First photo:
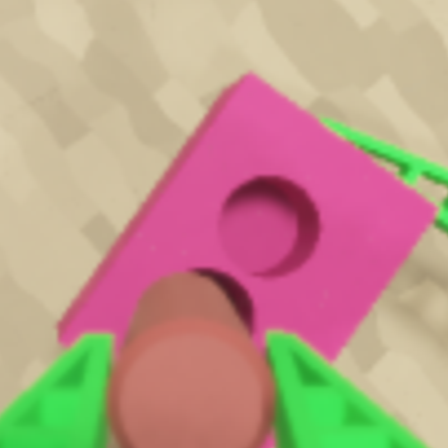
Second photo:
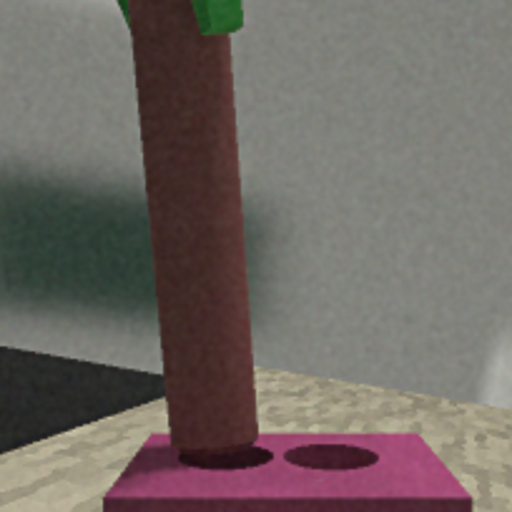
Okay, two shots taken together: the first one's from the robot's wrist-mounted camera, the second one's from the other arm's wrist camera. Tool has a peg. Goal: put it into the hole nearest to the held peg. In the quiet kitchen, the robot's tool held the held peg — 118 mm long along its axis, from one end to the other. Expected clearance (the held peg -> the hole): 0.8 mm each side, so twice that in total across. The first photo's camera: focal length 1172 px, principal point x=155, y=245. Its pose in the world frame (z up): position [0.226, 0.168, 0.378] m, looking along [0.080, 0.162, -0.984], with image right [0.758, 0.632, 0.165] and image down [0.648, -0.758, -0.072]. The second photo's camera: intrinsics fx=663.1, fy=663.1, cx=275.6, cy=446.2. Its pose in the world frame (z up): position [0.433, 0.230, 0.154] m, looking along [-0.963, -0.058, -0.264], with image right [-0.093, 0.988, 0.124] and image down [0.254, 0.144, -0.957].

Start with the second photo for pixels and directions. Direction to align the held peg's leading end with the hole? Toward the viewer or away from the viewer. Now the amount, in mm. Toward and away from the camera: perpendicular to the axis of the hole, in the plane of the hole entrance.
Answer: Toward, 4 mm

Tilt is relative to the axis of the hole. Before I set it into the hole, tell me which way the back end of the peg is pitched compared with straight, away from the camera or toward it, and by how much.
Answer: Away from the camera by 5°

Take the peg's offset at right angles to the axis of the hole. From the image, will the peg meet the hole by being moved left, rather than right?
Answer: No

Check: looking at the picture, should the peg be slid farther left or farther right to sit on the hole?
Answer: Farther right

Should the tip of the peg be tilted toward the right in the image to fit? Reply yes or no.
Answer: no

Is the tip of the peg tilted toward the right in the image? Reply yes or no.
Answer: yes
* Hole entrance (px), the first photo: x=204, y=319
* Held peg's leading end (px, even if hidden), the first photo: x=183, y=320
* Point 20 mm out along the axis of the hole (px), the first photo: x=216, y=327
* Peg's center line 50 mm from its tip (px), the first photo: x=185, y=345
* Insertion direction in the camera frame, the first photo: [-0.09, -0.03, 1.00]
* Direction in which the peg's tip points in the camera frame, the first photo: [0.01, -0.03, 1.00]
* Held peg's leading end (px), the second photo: x=215, y=447
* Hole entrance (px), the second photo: x=226, y=456
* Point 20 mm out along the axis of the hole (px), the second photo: x=224, y=380
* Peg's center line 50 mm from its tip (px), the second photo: x=199, y=253
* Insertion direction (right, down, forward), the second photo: [0.00, 0.96, 0.26]
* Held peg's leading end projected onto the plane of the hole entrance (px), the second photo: x=215, y=451
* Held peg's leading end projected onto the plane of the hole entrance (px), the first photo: x=182, y=320

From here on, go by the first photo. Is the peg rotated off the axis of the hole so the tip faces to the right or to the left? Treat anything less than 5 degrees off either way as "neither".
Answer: Right

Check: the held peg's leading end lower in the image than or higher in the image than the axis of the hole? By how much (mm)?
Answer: 0 mm

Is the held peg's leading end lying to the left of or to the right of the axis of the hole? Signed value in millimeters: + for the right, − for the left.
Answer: -5
